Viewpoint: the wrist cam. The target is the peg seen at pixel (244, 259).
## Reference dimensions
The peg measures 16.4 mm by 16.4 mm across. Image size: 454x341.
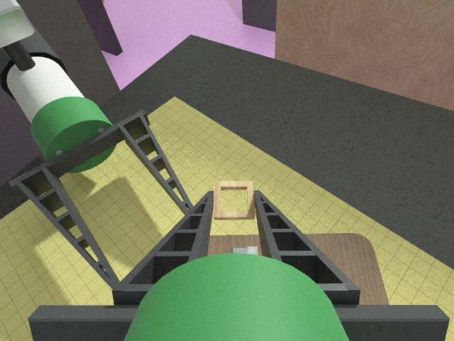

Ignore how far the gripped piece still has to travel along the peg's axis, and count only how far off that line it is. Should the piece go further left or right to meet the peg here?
right
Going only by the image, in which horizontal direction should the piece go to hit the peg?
Rightward
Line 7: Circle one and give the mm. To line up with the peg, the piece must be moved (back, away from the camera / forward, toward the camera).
Forward, toward the camera, 34.2 mm
